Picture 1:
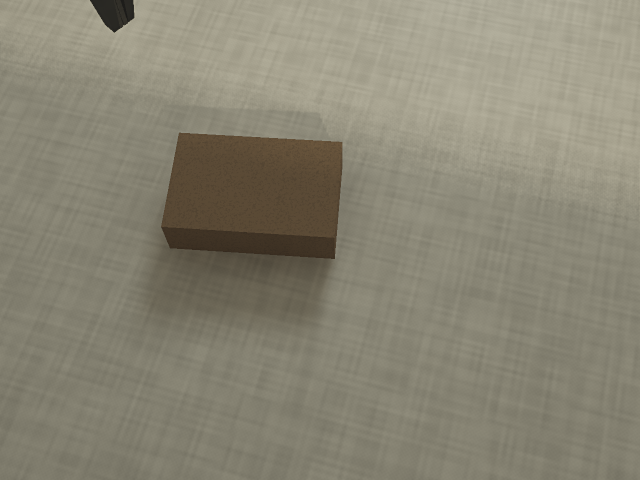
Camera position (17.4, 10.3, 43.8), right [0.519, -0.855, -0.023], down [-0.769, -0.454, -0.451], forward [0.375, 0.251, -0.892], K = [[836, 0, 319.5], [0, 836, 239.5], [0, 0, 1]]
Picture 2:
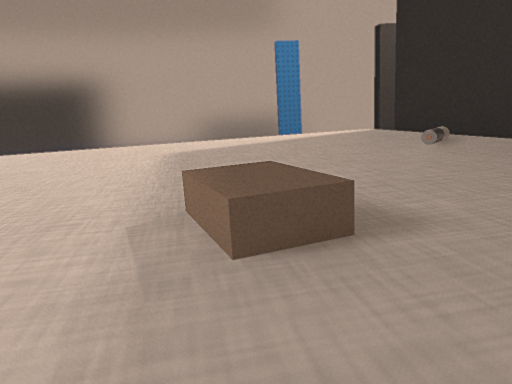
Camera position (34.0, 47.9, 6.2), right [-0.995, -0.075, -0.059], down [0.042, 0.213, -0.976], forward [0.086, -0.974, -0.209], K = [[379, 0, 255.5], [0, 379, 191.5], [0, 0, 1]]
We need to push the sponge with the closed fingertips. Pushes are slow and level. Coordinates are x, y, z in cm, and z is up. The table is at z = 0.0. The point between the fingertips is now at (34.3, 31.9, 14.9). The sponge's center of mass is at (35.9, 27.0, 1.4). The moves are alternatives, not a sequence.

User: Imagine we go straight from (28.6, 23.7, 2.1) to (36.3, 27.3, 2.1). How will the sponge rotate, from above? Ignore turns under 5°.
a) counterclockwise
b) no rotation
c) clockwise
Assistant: b

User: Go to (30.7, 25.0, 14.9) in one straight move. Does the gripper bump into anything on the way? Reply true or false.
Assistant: false

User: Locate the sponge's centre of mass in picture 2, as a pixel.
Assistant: (256, 198)
